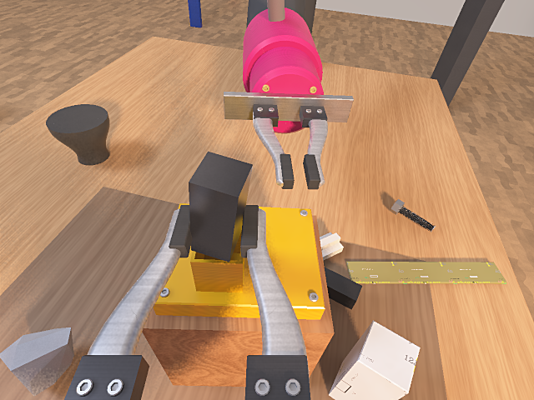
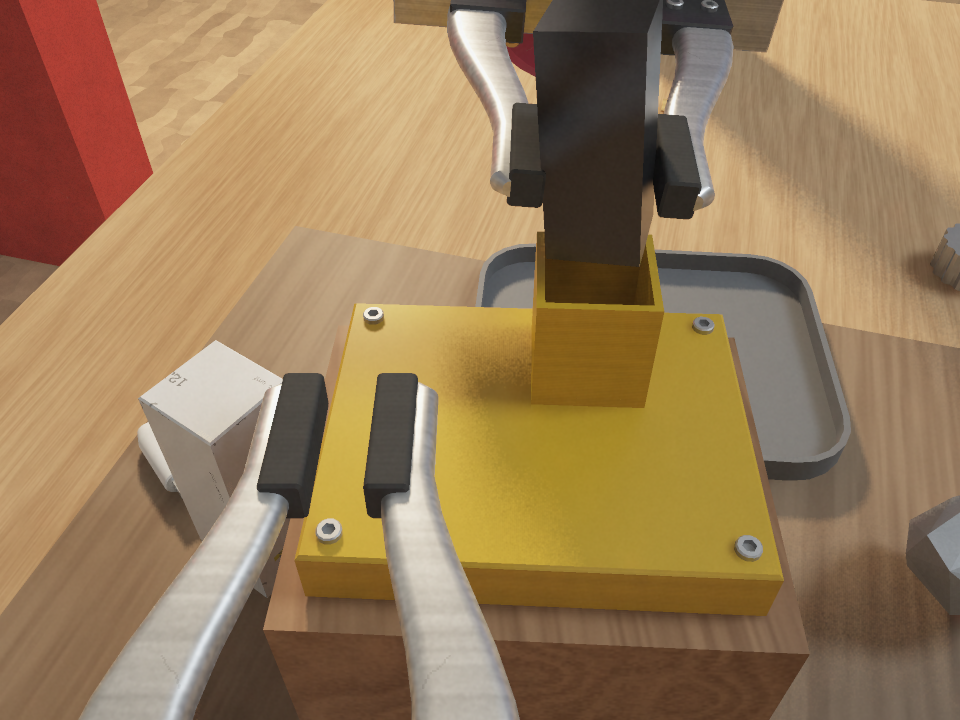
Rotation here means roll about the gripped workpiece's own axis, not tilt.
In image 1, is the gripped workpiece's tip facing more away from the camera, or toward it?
Away

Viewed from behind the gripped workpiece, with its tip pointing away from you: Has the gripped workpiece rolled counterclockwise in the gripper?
No

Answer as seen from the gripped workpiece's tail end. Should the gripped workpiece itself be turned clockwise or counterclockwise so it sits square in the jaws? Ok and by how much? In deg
Counterclockwise, 14°
